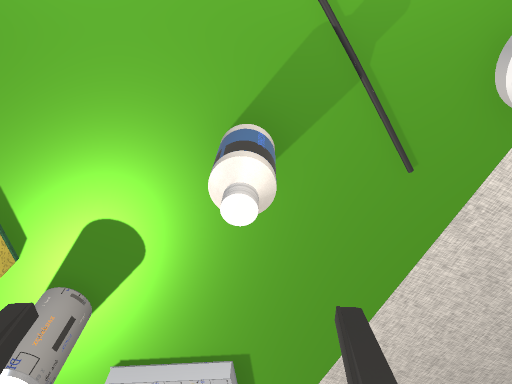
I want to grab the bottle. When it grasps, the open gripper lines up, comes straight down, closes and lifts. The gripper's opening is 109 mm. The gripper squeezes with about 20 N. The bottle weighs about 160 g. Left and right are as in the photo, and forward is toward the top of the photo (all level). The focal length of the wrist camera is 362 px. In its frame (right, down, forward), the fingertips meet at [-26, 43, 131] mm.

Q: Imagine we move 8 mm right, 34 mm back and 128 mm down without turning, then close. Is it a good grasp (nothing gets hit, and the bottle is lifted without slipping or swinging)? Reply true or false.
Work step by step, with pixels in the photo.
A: Open fingertips: [161, 208] and [312, 208]
Their height above the table: 120 mm
Way in: clear.
Between the pads: nothing. They close 3 mm short of it.
Answer: false

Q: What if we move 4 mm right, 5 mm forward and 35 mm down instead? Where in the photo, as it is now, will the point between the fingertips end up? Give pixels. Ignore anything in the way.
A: [207, 242]

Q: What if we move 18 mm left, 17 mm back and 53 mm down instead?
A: [173, 256]
